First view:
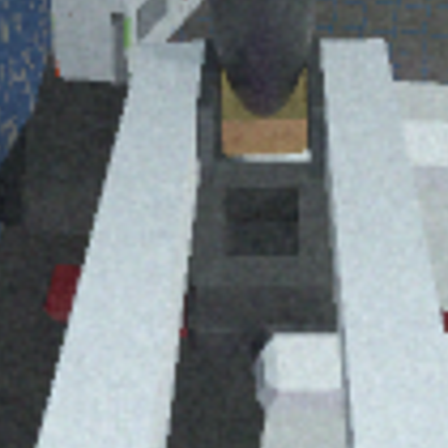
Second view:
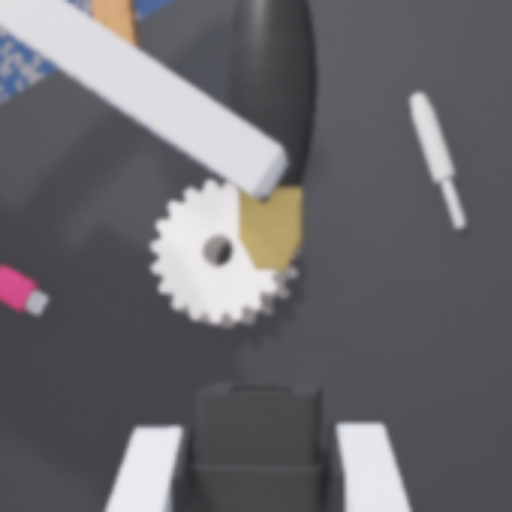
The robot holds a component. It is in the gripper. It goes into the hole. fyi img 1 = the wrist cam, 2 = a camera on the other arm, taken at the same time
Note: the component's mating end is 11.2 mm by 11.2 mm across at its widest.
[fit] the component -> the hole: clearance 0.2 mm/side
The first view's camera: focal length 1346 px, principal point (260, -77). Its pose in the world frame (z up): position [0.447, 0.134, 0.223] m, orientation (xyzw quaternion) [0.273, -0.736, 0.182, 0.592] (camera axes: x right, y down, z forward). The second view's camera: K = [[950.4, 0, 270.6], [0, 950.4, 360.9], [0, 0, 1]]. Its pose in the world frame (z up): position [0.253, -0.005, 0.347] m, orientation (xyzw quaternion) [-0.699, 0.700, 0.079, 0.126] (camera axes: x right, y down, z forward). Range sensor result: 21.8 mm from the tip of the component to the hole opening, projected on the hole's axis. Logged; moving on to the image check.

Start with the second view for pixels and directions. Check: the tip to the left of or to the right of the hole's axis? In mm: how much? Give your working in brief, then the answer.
Tip at (270, 271), hole at (262, 388)
Gap along the axis ≈ 21.8 mm
Pushed straight in, it lands at (269, 389)
Its miss has a component of 7.5 px to the right
Scale that way ≈ 5.37 px/mm
Offset = 7.5 / 5.37 = 1.4 mm
Answer: 1.4 mm right
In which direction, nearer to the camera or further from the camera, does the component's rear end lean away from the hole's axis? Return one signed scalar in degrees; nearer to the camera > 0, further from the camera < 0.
1
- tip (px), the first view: (264, 140)
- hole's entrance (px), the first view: (260, 221)
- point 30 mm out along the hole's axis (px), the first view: (255, 119)
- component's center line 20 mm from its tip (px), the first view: (263, 61)
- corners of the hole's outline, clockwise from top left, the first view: (223, 187), (298, 186), (299, 256), (221, 256)
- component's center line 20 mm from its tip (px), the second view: (271, 161)
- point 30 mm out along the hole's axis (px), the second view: (263, 227)
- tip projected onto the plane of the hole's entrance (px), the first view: (266, 212)
